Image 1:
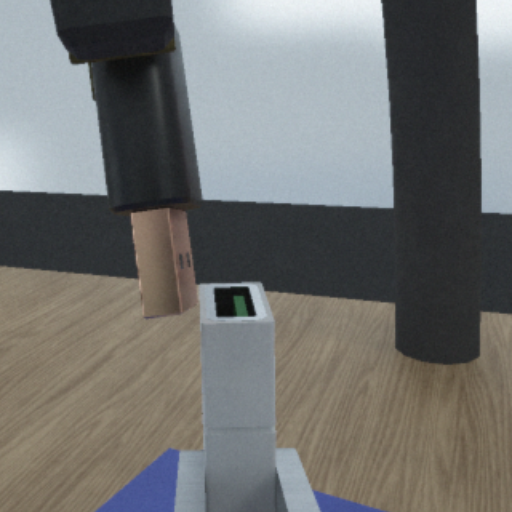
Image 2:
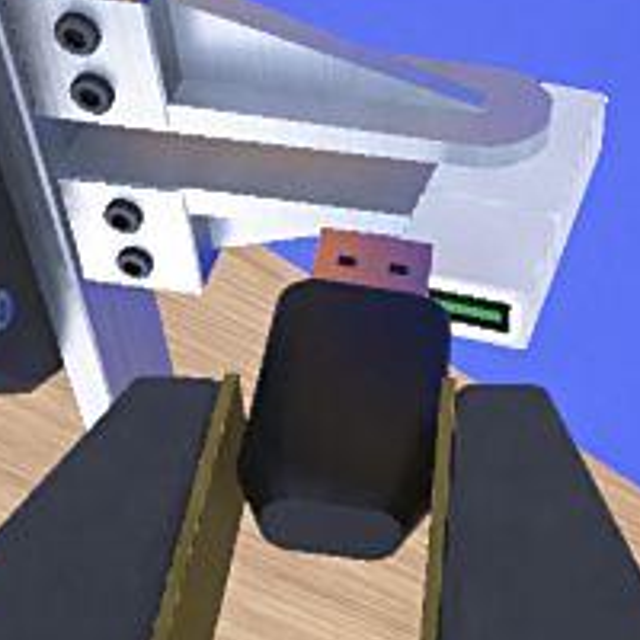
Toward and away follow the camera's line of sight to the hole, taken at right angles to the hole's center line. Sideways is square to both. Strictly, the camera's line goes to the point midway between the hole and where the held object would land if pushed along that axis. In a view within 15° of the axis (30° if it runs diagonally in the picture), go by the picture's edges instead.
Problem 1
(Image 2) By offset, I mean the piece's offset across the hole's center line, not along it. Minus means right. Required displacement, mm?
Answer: -10.6 mm
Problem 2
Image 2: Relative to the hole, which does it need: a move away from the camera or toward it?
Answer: away
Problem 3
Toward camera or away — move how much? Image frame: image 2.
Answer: 4.3 mm away from the camera.
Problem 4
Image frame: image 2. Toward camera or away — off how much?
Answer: 4.3 mm toward the camera.
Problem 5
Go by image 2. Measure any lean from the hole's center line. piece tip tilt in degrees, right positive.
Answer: -11.1
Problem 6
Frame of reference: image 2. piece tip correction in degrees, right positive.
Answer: 11.1
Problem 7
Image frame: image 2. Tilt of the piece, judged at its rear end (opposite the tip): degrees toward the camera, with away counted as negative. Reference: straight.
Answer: 11.0°
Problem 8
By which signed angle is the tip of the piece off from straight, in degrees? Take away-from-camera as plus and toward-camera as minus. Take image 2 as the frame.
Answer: +11.0°
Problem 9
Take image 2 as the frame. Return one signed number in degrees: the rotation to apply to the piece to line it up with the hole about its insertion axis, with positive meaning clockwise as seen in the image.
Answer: -7.7
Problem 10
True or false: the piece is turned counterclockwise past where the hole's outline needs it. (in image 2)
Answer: False
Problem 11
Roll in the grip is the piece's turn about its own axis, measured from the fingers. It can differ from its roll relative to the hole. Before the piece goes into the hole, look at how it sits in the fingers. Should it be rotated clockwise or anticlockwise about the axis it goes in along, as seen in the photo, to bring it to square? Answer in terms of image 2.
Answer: It should be rotated anticlockwise.
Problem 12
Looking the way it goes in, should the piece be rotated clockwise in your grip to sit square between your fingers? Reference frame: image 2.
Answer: No
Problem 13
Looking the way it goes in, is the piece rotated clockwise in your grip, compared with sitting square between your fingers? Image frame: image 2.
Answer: Yes
